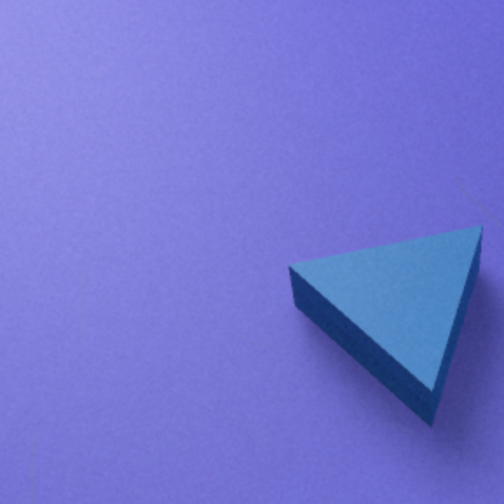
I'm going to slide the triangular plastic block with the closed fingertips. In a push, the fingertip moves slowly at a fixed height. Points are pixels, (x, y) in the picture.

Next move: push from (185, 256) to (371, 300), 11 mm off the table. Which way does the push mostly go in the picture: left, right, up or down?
right

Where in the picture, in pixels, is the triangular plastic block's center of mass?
(401, 311)

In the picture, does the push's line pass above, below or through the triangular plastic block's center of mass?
Through it

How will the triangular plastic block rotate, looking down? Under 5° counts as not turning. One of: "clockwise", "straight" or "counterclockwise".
straight
